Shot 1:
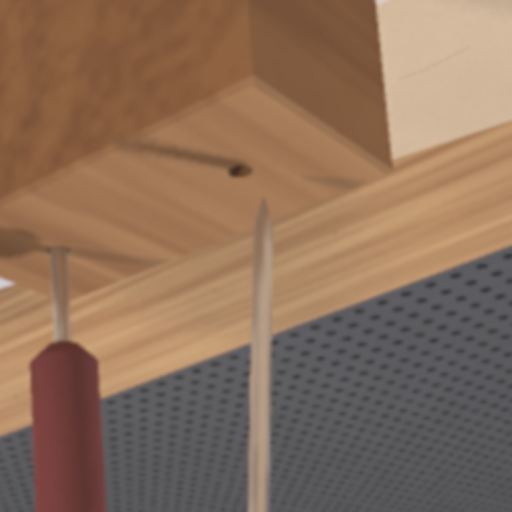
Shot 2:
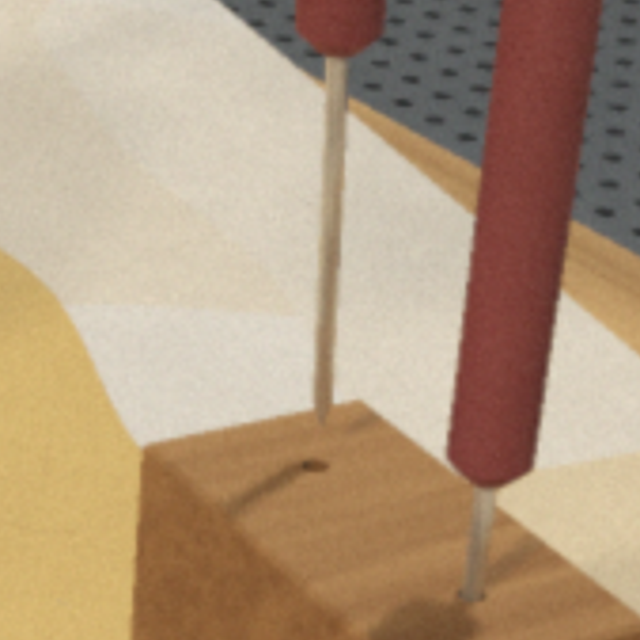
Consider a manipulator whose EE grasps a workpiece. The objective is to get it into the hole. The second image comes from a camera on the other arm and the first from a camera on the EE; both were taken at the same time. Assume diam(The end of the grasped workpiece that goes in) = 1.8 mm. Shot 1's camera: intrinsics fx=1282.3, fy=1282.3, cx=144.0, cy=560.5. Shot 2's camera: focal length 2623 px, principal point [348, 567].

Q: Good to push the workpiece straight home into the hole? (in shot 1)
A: Not yet. Tilt the workpiece's back end 5° right and 3° to the far side, pivoting on its tip. Shift the workpiece 1.9 mm left. Then guide it straight in.
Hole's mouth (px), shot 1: [240, 171]
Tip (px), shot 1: [263, 198]
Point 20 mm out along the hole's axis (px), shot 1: [256, 381]
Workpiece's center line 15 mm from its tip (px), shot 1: [261, 353]
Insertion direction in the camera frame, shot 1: [-0.06, -0.98, 0.19]
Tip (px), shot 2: [321, 426]
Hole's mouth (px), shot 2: [315, 466]
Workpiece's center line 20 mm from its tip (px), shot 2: [331, 215]
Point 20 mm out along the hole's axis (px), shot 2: [337, 247]
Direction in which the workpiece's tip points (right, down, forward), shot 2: [-0.04, 0.82, 0.58]
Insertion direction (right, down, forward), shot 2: [-0.09, 0.86, 0.50]
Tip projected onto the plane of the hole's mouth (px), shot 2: [318, 455]
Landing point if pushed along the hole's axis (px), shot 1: [261, 170]
